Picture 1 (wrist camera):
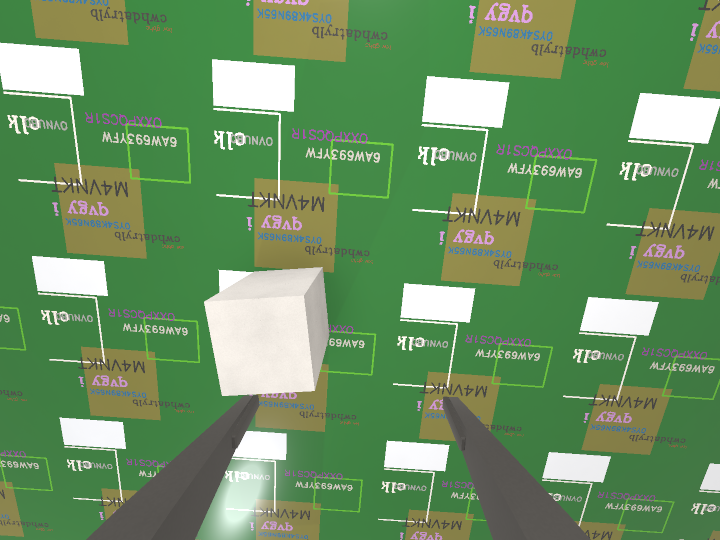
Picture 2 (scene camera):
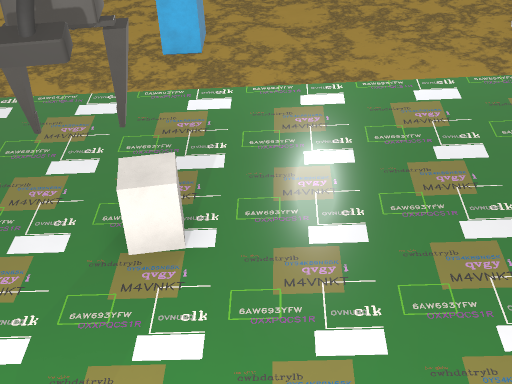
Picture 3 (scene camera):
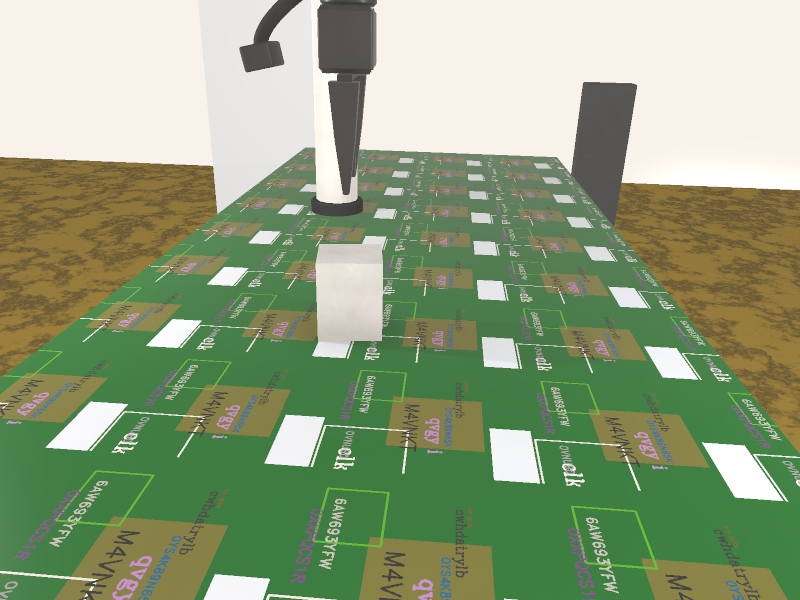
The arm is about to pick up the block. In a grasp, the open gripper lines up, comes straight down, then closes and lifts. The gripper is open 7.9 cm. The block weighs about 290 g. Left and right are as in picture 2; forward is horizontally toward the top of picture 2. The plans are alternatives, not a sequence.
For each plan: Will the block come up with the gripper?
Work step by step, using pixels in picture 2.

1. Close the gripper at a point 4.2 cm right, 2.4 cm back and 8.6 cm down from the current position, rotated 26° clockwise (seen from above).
Open fingertips: (99, 205) and (165, 218)
Their height above the table: 5.2 cm
Way in: clear.
The fingers overlap it by 3.1 cm from their tips.
They meet a corner or a slope.
That's too steep for friction to hold.
Answer: No.

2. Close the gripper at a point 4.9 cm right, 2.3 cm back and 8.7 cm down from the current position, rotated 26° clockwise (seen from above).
Open fingertips: (106, 205) and (172, 218)
Their height above the table: 5.1 cm
Way in: clear.
The fingers overlap it by 3.2 cm from their tips.
They meet a corner or a slope.
That's too steep for friction to hold.
Answer: No.

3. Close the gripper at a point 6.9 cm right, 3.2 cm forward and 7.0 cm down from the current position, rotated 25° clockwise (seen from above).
Open fingertips: (129, 163) and (193, 174)
Their height above the table: 6.9 cm
Way in: clear.
The fingers overlap it by 1.4 cm from their tips.
They meet a corner or a slope.
That's too steep for friction to hold.
Answer: No.

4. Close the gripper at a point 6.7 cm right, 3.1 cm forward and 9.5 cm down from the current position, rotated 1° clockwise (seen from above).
Open fingertips: (126, 191) and (198, 187)
Their height above the table: 4.3 cm
Way in: a finger hits the block at (120, 162).
Answer: No.

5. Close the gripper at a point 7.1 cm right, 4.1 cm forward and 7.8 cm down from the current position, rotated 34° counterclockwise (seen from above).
Open fingertips: (133, 183) and (194, 158)
Their height above the table: 6.1 cm
Way in: a finger hits the block at (130, 167).
Answer: No.
